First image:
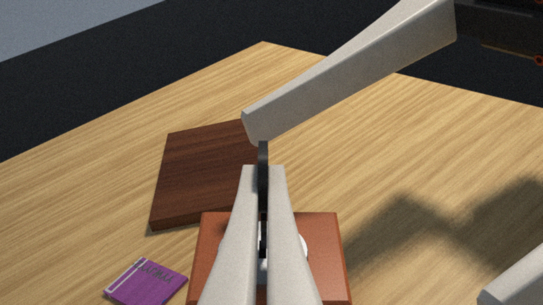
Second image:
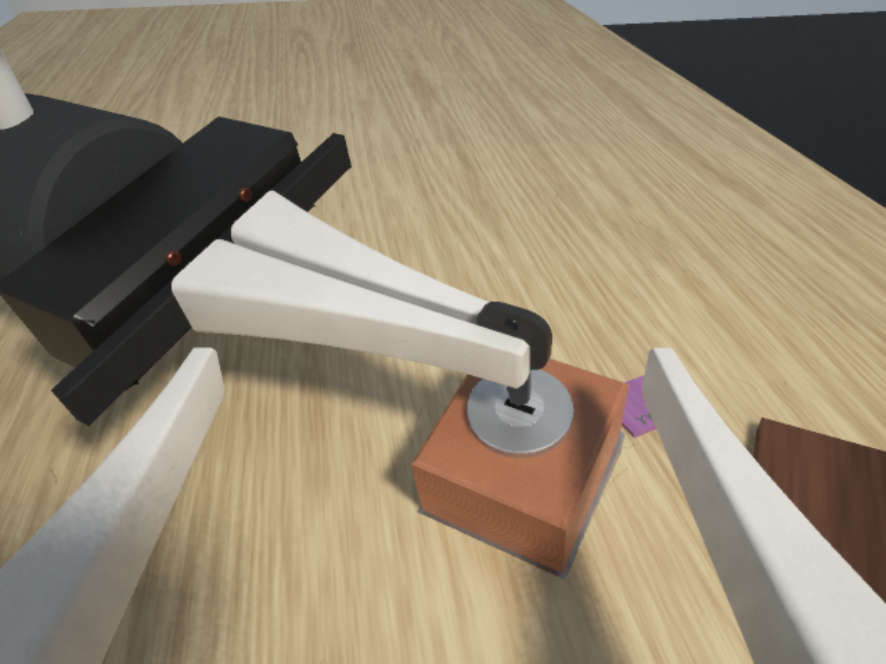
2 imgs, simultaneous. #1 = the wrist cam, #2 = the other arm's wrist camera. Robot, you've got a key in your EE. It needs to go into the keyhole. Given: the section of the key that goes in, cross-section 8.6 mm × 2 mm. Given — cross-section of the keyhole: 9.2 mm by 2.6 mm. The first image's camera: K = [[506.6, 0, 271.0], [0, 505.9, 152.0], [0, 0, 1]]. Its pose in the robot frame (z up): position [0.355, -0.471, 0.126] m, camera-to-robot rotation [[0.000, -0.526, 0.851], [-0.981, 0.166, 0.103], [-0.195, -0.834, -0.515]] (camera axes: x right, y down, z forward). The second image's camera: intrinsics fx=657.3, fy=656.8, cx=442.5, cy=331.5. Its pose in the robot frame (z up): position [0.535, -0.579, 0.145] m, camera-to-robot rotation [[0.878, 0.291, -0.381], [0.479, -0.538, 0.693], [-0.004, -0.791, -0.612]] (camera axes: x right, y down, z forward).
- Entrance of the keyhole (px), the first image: (262, 249)
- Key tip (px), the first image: (264, 246)
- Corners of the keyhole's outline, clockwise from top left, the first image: (259, 240), (266, 240), (266, 258), (258, 258)
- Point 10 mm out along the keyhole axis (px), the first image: (262, 227)
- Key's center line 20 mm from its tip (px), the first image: (263, 199)
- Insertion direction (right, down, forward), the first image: [0.00, 0.85, 0.53]
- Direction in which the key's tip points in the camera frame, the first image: [0.00, 0.85, 0.53]
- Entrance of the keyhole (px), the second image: (519, 406)
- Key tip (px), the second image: (515, 401)
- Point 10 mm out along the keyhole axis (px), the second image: (519, 386)
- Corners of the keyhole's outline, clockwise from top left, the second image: (507, 398), (535, 408), (532, 415), (503, 404)
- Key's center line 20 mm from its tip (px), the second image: (514, 358)
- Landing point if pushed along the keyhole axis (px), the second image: (515, 406)
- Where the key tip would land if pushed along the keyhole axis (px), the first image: (264, 251)

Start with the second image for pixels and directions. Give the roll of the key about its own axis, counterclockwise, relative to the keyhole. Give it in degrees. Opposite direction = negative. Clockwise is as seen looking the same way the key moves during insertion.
0.0

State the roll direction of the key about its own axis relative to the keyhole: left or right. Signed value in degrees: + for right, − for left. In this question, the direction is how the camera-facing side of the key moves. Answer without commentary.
0.0

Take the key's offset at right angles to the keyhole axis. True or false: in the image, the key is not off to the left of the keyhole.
False
